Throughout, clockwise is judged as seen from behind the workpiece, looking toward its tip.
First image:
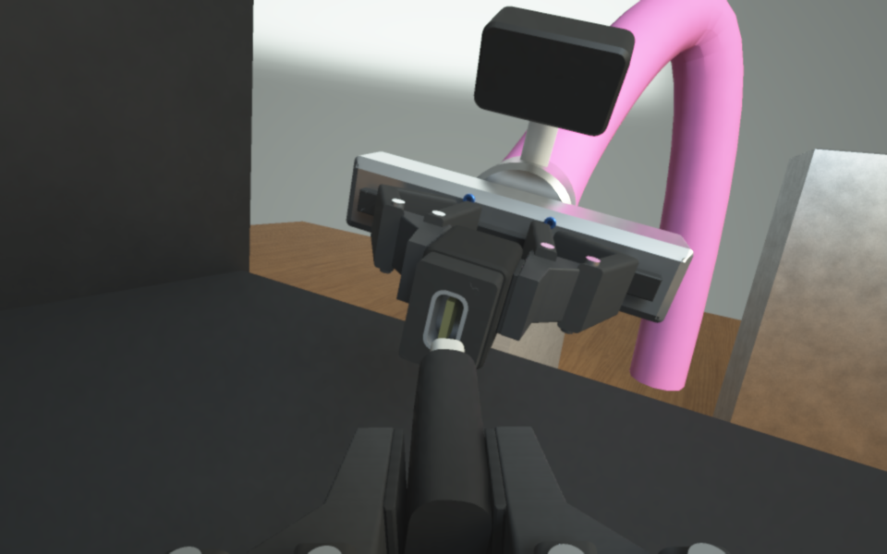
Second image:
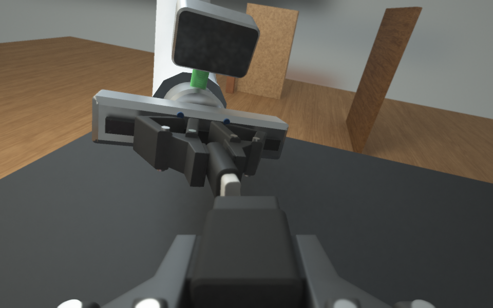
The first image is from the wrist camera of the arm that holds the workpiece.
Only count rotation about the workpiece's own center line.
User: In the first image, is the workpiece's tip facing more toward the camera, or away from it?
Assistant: Away

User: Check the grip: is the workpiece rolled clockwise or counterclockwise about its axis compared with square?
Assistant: Clockwise
